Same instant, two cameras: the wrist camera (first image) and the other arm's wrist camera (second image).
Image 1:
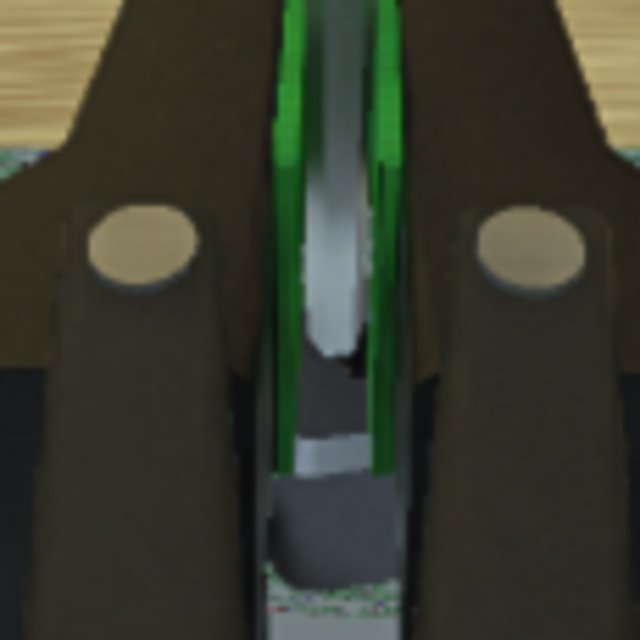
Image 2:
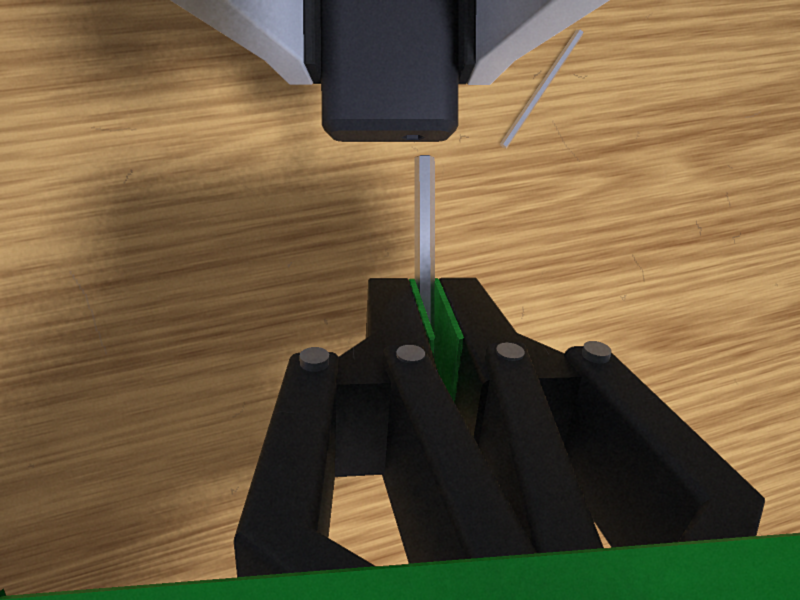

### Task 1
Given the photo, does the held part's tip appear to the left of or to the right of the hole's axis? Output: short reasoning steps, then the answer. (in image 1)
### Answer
Tip at (335, 329), hole at (364, 345)
Gap along the axis ≈ 3.9 mm
Pushed straight in, it lands at (334, 348)
Its miss has a component of 29.9 px to the left
Scale that way ≈ 12.7 px/mm
Offset = 29.9 / 12.7 = 2.4 mm
=> left
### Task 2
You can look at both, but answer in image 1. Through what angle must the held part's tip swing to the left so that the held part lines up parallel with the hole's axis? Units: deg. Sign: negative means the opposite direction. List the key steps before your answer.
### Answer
Tip at (335, 329)
30 mm back along its center line: (338, 148)
If it were straight, that would be at (338, 147)
The difference has a component of 0.2 px to the right
At about 15.6 px/mm, that's 0.2 / 15.6 = 0.0 mm
Its back end leans asin(0.0 / 30) = 0° that way
=> 0
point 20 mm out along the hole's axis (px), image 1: (370, 236)
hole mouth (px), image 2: (413, 137)
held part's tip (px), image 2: (424, 156)
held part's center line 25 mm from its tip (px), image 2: (424, 277)
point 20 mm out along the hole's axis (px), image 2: (413, 234)
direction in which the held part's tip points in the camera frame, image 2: [0.00, -1.00, -0.03]
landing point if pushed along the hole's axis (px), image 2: (424, 137)
